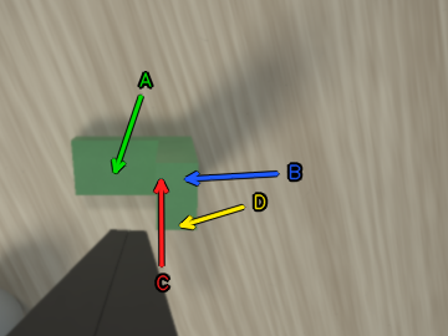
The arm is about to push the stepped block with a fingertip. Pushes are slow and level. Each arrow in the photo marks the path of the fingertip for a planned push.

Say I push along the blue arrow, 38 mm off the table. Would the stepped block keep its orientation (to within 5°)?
Yes
